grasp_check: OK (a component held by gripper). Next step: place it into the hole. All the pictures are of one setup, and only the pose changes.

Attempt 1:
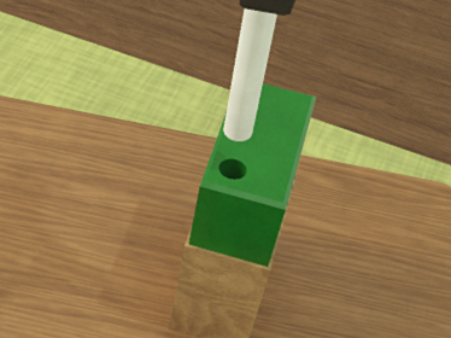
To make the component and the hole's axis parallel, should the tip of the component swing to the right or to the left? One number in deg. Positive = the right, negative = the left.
-1
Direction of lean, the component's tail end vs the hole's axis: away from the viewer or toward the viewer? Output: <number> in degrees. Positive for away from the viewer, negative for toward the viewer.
-1
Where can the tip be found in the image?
[238, 130]
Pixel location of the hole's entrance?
[232, 169]
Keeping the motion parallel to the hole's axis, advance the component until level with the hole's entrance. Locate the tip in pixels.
[230, 165]

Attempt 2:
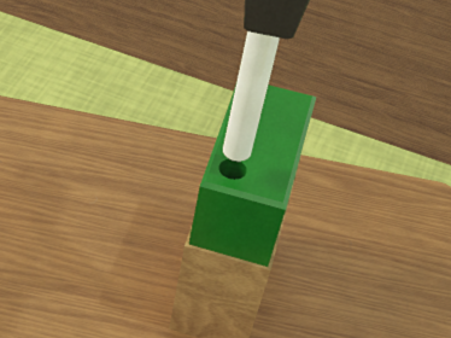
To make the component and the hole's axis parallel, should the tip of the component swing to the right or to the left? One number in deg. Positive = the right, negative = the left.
0
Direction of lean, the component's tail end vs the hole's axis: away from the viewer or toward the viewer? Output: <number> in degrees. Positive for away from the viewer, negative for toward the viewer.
0
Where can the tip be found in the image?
[237, 150]
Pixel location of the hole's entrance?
[232, 169]
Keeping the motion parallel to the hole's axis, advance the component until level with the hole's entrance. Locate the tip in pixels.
[232, 169]

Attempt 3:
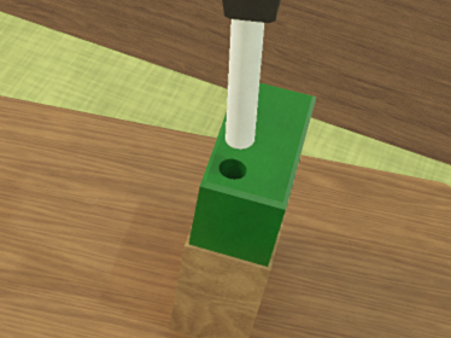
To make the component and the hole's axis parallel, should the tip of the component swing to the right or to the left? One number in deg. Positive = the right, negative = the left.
-6
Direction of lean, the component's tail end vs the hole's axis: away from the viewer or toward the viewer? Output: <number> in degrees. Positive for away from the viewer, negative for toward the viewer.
-2
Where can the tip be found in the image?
[240, 138]
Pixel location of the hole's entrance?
[232, 169]
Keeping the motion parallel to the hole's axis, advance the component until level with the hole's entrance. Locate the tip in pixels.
[232, 169]

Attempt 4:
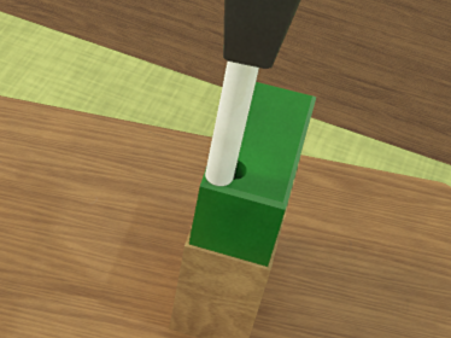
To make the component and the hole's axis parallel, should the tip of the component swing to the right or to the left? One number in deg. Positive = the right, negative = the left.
0
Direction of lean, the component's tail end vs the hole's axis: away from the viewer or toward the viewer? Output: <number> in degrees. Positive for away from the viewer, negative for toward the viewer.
1
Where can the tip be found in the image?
[219, 175]
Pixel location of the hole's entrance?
[232, 169]
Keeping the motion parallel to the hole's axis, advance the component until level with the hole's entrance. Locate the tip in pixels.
[219, 175]

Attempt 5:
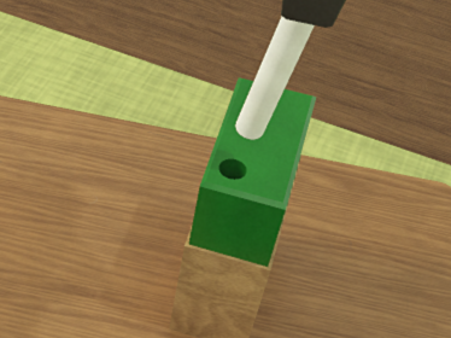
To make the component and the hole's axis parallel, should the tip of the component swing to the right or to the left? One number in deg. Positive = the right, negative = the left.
7
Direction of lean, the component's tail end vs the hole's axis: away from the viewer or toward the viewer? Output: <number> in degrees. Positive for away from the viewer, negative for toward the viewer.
-4
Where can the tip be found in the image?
[249, 127]
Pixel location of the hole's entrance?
[232, 169]
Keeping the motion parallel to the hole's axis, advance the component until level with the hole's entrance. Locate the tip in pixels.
[240, 165]

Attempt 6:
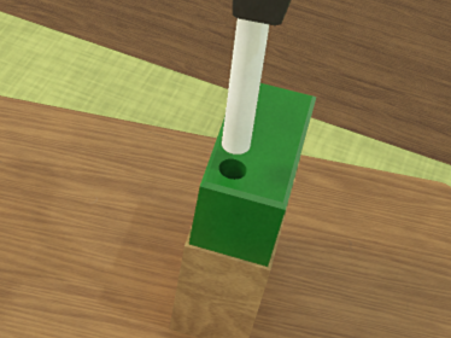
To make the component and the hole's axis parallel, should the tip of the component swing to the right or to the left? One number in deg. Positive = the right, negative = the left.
-3
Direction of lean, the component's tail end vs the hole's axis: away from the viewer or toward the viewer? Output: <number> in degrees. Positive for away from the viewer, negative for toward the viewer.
2
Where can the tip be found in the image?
[236, 144]
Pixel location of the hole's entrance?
[232, 169]
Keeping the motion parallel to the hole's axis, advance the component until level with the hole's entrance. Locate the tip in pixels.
[231, 164]

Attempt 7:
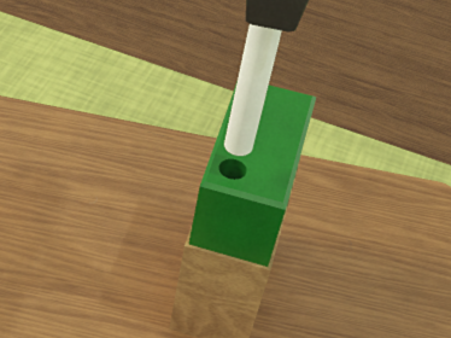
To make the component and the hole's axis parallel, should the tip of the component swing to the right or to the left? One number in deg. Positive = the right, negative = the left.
0
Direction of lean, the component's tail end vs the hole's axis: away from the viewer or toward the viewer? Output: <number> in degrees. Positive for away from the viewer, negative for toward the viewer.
0
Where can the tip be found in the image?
[238, 145]
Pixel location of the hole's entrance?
[232, 169]
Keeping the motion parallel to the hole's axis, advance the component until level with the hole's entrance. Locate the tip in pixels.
[233, 169]
